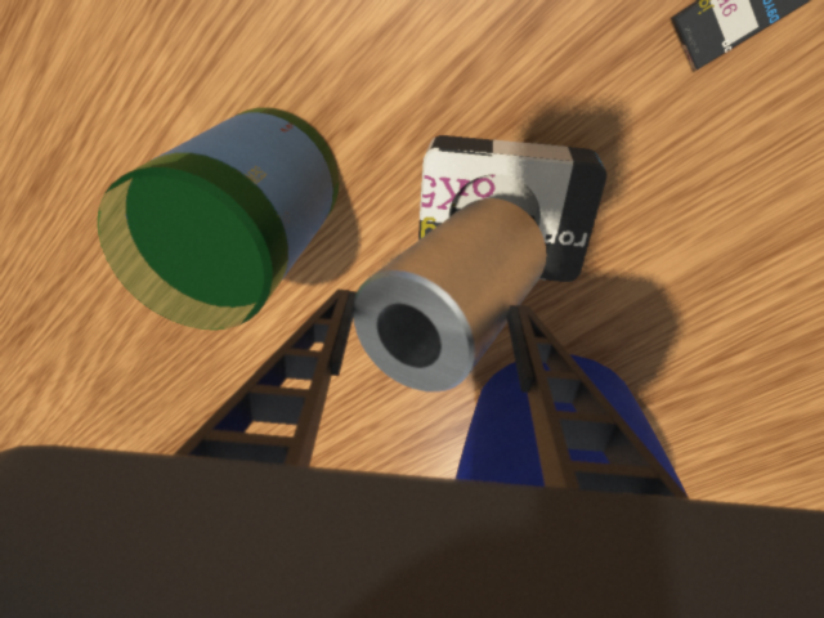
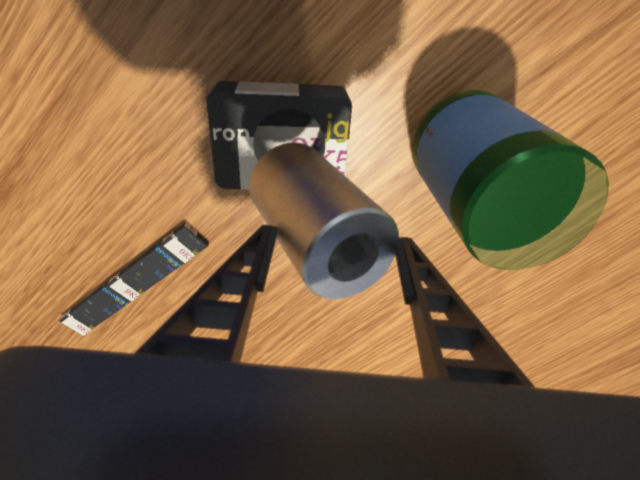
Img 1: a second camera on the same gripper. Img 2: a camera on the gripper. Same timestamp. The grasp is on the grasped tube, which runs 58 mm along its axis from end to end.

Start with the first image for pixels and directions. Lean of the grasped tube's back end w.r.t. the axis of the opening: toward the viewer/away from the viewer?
toward

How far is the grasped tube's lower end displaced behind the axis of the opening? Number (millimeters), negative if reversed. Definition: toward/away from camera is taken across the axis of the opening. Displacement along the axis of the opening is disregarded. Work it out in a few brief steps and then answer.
The first image: tip at (494, 249), opening at (493, 218)
The second image: tip at (289, 182), opening at (289, 145)
Let g be the gap along the axis, d the offset away from the first image's camera, and s the offset to the right in the first image
s ≈ 0.4 mm
In the first image it looks 10.3 mm out along the axis: 0.39 g + 0.92 d = 10.3
In the second image it looks 15.3 mm out along the axis: 0.35 g - 0.93 d + 0.1 s = 15.3
Solving: g = 34.5 mm, d = -3.4 mm
=> -3.4

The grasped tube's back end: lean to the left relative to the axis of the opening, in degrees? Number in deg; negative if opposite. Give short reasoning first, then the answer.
Tip at (494, 249)
50 mm back along its center line: (423, 320)
If it were straight, that would be at (491, 337)
The difference has a component of 68.7 px to the left
At about 3.85 px/mm, that's 68.7 / 3.85 = 17.8 mm
Its back end leans asin(17.8 / 50) = 21° that way, so its tip points to the right
=> +21

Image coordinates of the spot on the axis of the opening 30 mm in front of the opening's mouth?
(492, 253)

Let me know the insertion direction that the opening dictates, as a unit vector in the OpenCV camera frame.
[0.15, -0.54, 0.83]

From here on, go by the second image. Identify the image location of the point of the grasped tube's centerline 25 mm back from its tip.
(312, 209)

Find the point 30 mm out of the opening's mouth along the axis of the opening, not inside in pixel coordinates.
(289, 170)

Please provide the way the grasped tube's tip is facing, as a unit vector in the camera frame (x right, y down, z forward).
[-0.42, -0.53, 0.74]

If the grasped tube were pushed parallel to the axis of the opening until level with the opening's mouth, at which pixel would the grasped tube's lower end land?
(289, 152)

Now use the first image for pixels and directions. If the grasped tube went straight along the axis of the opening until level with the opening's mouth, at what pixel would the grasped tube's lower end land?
(495, 210)

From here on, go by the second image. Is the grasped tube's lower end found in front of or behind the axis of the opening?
behind

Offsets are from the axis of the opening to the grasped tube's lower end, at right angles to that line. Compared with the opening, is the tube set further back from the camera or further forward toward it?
Further back
